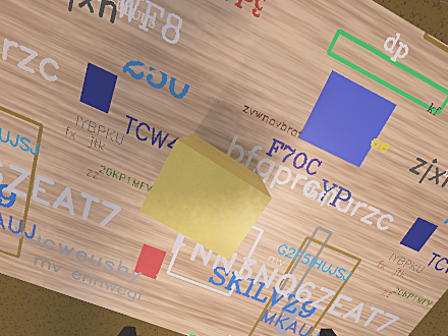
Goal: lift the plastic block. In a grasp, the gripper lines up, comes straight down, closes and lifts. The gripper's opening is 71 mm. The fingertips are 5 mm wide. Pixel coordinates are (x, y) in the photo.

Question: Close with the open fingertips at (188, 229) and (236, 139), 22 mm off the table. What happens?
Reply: It's held firmly, and lifts cleanly.
